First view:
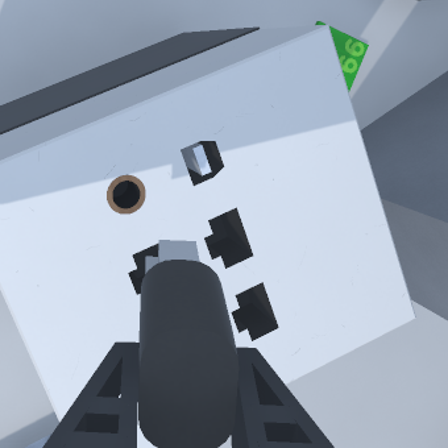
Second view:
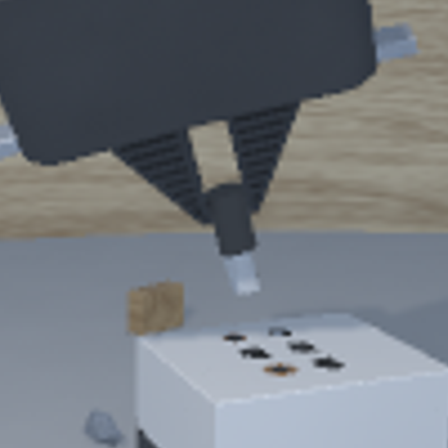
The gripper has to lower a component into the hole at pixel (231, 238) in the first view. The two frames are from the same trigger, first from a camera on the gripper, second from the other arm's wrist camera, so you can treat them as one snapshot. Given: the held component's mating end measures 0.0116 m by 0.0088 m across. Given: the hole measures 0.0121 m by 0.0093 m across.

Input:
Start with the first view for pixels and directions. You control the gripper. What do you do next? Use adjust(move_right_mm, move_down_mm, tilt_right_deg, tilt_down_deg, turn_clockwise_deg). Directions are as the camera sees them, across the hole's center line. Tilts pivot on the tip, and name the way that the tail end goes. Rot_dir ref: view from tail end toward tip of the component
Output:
adjust(19.5, 1.7, 15, -6, -22)
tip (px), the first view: (175, 269)
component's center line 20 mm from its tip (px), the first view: (181, 328)
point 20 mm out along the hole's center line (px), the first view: (272, 268)
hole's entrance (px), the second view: (303, 347)
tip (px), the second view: (248, 287)
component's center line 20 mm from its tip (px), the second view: (235, 233)
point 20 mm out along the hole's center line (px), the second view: (306, 291)
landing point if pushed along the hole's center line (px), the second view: (247, 345)
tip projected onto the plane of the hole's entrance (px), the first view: (145, 236)
